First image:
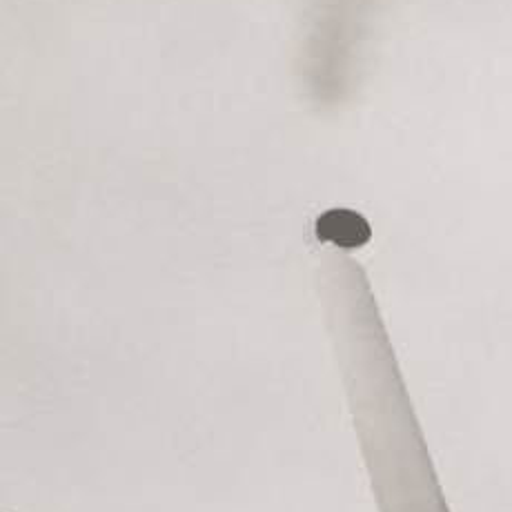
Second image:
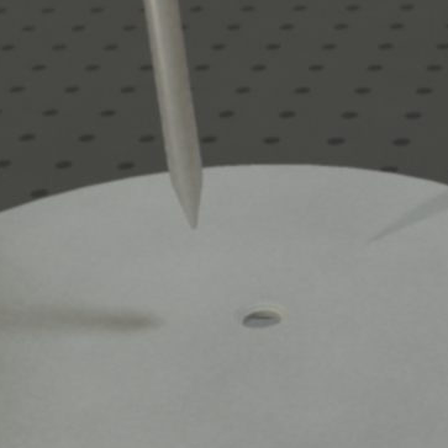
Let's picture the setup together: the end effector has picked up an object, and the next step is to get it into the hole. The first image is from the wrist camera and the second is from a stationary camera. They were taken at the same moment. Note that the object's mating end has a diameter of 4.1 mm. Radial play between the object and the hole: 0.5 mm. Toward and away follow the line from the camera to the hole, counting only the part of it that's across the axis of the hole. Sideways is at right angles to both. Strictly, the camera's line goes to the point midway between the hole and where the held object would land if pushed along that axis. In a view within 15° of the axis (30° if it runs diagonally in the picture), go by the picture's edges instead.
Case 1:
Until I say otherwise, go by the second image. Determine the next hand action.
Tilt the object's rear end 18° to the near side, pivoting on its leading end. Move the object 7.0 mm right and 2.3 mm to the near side. Then push it straight in.
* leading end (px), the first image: [328, 243]
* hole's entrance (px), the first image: [341, 236]
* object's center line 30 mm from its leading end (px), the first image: [397, 460]
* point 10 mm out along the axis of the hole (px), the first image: [321, 299]
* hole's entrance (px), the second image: [261, 314]
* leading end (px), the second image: [194, 229]
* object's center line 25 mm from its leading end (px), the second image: [164, 28]
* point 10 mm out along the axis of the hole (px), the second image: [253, 244]
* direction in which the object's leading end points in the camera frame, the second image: [0.14, 0.98, 0.12]
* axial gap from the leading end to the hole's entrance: 11.9 mm
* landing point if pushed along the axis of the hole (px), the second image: [205, 312]
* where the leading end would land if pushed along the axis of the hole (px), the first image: [351, 169]
